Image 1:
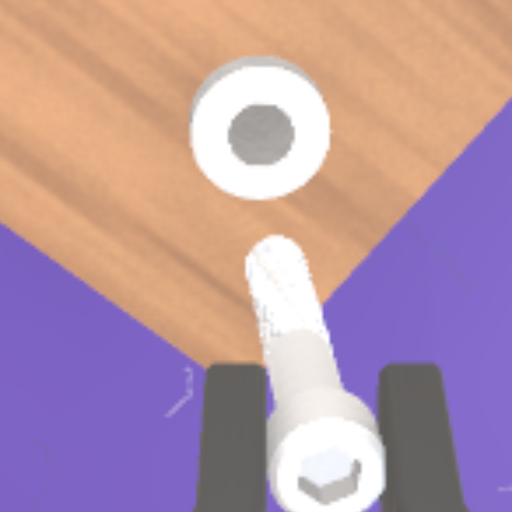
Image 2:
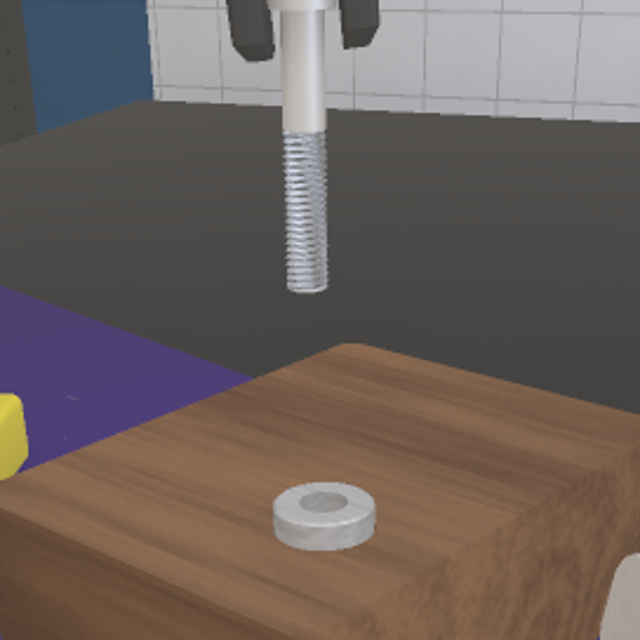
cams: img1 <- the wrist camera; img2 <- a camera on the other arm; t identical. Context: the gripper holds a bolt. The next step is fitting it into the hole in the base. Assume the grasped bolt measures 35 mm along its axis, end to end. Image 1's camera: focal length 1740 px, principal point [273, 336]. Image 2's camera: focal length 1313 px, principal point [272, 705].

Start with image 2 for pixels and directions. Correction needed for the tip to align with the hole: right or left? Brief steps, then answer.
Tip at [307, 287], hole at [323, 501]
Gap along the axis ≈ 28.7 mm
Pushed straight in, it lands at [312, 506]
Its miss has a component of 11.5 px left
Scale that way ≈ 7.55 px/mm
Offset = 11.5 / 7.55 = 1.5 mm
=> Right

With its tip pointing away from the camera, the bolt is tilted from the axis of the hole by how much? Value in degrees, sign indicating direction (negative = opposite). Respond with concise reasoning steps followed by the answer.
Tip at [307, 287]
20 mm back along its center line: [304, 107]
If it were straight, that would be at [304, 107]
The difference has a component of 0.0 px away from the camera
At about 1.57 px/mm, that's 0.0 / 1.57 = 0.0 mm
Its back end leans asin(0.0 / 20) = 0° that way
=> 0

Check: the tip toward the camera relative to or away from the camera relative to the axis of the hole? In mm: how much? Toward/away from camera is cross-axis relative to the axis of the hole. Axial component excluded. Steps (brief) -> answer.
Image 2: tip at [307, 287], hole at [323, 501]
Image 1: tip at [275, 263], hole at [261, 135]
Let g be the gap along the axis, d the offset away from image 2's camera, and s the offset to the right in image 2
s ≈ -1.5 mm
In image 2 it looks 25.5 mm out along the axis: 0.91 g + 0.42 d = 25.5
In image 1 it looks 10.3 mm out along the axis: 0.33 g - 0.92 d + 0.22 s = 10.3
Solving: g = 28.6 mm, d = -1.3 mm
=> 1.3 mm toward
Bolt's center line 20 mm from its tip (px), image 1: [303, 372]
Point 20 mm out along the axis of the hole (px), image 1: [282, 210]
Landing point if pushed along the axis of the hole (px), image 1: [246, 147]
